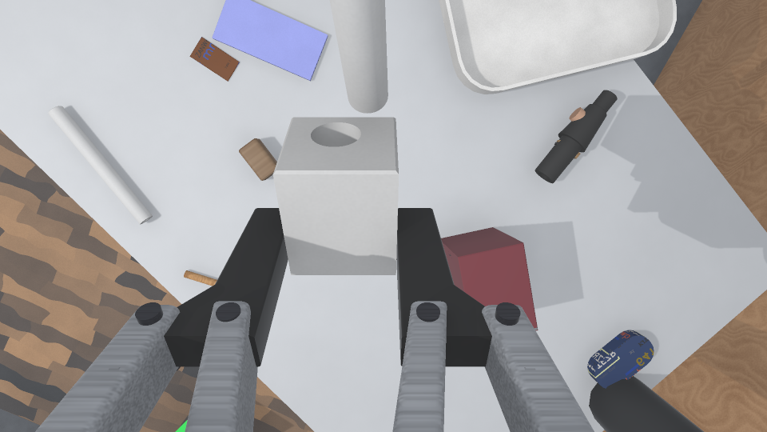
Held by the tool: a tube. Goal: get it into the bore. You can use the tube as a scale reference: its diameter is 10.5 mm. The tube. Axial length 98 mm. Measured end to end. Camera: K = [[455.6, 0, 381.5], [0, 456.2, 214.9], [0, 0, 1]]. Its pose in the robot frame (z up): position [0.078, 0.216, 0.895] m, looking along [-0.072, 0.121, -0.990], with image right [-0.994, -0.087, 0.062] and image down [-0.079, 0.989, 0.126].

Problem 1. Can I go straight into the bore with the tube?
Not yet. Tilt the tube's rear end 4.0 deg right and 33.4 deg to the far side, pivoting on its tip. Shift the tube 9 mm left and 11 mm to the near side. Then push it straight in.
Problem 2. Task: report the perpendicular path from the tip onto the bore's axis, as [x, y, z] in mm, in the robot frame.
[7.7, 6.8, 9.4]
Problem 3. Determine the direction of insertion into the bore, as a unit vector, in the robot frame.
[-0.11, 0.85, -0.52]
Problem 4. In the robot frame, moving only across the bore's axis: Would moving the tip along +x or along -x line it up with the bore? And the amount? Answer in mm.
+x, 8 mm
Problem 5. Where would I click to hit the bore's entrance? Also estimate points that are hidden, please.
(336, 134)
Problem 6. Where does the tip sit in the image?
(367, 95)
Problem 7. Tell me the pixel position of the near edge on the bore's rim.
(335, 146)
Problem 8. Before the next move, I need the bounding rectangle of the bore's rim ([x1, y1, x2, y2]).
[310, 122, 361, 146]
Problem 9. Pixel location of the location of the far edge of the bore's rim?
(336, 122)
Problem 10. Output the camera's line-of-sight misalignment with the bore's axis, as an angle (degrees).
61.5 deg
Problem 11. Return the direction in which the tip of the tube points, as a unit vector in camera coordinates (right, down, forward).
[0.03, 0.30, 0.95]
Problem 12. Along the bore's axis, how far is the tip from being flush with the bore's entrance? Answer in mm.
5 mm
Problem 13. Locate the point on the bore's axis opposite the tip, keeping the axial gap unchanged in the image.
(334, 115)
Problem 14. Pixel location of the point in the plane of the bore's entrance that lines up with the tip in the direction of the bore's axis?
(368, 112)
